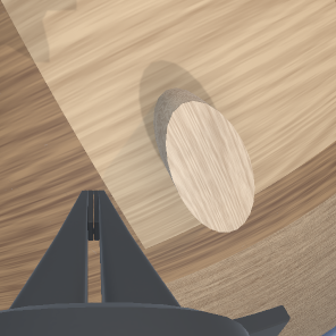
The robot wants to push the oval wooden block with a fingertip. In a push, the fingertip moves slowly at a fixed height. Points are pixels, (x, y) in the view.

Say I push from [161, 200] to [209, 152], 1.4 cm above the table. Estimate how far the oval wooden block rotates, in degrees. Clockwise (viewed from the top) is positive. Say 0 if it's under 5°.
0
